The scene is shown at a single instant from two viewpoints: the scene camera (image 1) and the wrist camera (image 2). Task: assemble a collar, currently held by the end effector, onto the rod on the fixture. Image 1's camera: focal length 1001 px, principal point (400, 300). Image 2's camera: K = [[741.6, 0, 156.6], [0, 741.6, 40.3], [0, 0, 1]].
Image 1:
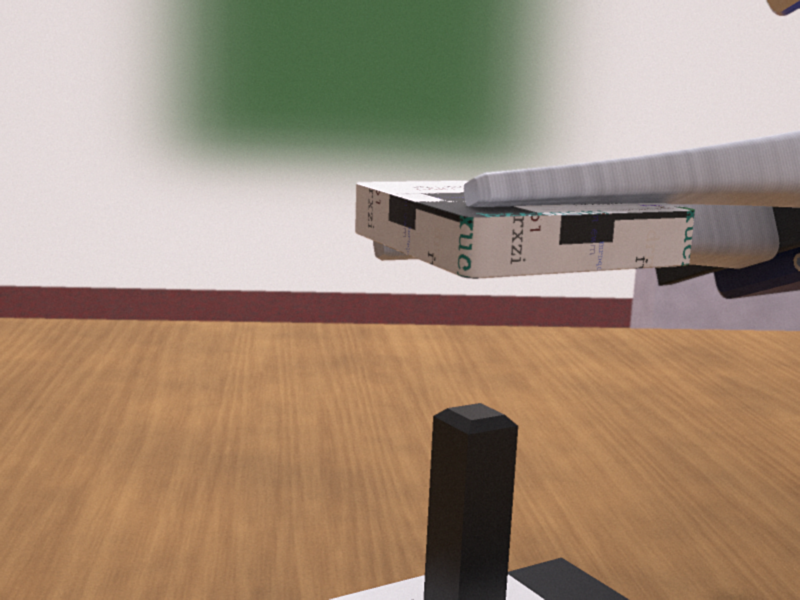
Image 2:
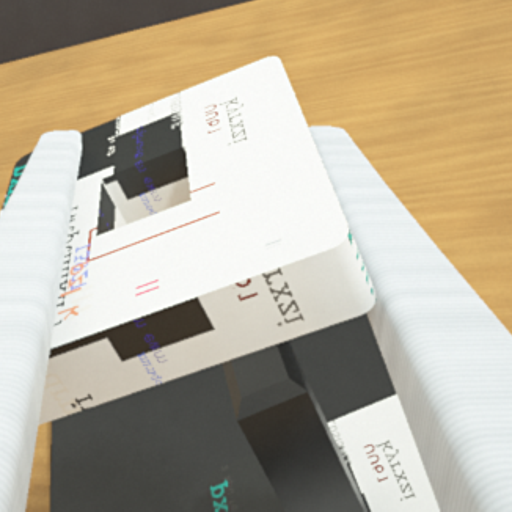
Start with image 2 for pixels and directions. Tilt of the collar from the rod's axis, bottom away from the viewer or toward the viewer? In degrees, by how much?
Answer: 1.0 degrees toward
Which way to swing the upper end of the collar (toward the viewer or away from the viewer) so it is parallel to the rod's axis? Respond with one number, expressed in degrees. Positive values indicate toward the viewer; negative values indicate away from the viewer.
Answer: 1.0
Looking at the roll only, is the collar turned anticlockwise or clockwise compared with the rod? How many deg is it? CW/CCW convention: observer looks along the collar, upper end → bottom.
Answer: 5.9 degrees clockwise
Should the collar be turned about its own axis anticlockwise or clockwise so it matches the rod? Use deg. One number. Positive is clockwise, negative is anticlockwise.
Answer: -5.9
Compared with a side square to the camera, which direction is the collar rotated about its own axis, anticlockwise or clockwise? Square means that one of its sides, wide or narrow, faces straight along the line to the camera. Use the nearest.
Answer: Clockwise
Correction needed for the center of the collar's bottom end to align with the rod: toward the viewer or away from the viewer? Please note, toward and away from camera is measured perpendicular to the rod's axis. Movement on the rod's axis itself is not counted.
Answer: Away
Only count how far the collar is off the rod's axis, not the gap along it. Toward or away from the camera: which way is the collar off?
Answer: Toward the camera
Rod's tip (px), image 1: (475, 411)
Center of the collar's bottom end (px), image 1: (513, 247)
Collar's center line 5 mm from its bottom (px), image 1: (515, 222)
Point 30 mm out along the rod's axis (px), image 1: (485, 263)
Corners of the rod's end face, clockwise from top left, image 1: (447, 407), (480, 402), (505, 414), (471, 420)
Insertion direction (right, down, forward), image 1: [-0.04, 0.98, 0.20]
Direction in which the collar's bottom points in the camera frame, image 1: [-0.04, 0.97, 0.23]
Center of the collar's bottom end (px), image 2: (172, 243)
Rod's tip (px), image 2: (258, 368)
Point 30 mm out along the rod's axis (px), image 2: (191, 233)
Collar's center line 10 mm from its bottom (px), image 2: (143, 189)
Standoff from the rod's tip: 33 mm
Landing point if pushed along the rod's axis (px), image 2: (251, 396)
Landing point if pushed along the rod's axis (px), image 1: (502, 411)
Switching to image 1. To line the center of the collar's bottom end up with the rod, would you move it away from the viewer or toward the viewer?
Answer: Toward
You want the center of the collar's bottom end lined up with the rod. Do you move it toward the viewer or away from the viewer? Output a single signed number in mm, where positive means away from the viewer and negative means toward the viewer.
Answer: -1
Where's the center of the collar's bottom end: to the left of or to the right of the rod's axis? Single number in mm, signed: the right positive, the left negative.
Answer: 5
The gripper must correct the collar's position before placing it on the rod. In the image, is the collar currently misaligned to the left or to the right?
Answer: To the right
